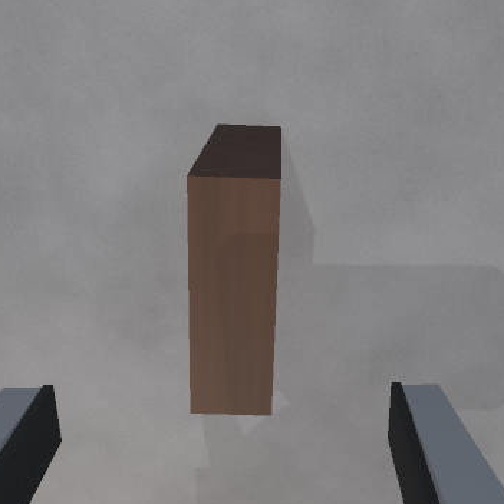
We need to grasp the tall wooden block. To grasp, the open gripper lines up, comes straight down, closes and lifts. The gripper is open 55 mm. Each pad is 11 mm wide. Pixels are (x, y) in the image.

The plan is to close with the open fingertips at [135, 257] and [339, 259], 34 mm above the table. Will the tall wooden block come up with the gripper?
Yes
